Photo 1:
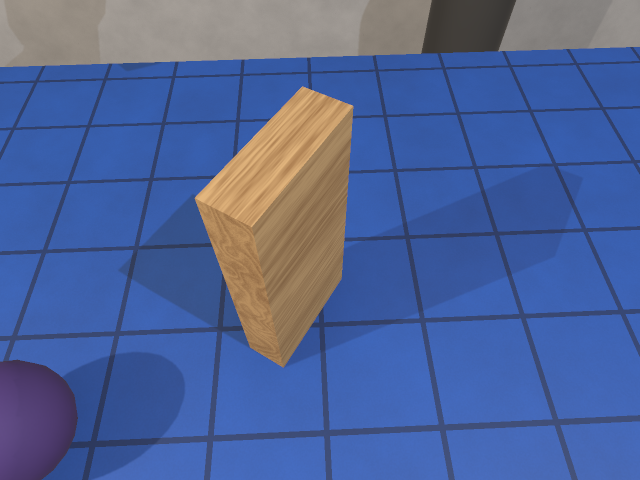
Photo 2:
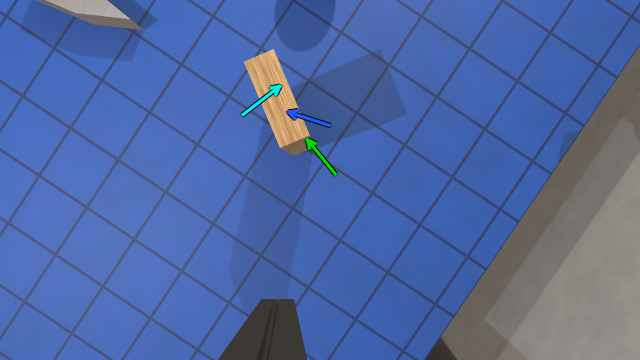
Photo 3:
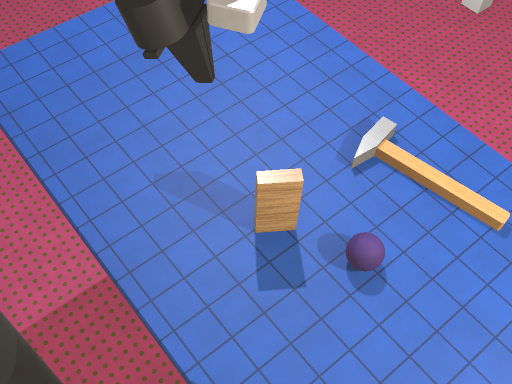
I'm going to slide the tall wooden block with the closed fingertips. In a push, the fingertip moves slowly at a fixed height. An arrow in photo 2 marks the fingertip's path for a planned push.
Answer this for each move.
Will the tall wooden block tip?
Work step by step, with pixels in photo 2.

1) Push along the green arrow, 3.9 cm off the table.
Center of mass: [285, 112]
Path: [335, 174] to [307, 139]
The push is 3.9 cm up, and the edge of the base is 2.9 cm past the center of mass.
Tipping takes table friction over about 0.7, and most tables have less.
Answer: No
